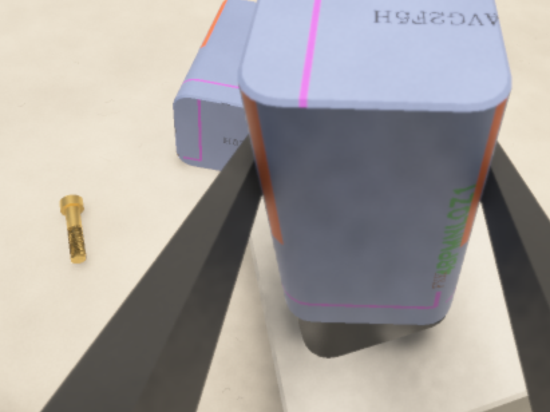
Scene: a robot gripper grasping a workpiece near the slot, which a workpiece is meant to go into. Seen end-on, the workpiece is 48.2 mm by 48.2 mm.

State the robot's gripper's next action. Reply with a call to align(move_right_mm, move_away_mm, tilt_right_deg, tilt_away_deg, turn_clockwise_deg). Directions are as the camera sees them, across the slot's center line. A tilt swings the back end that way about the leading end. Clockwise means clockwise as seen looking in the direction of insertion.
align(-2.3, 2.6, 0, 0, -19)
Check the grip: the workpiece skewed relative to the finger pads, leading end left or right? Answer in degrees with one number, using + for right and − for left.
0
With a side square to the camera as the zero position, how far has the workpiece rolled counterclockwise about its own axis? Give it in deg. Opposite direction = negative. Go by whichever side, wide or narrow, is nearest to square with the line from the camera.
0
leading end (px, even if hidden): (369, 249)
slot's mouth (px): (362, 274)
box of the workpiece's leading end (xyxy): [285, 186, 450, 323]
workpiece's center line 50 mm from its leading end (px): (372, 141)
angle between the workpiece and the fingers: 69°
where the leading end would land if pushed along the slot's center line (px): (369, 281)
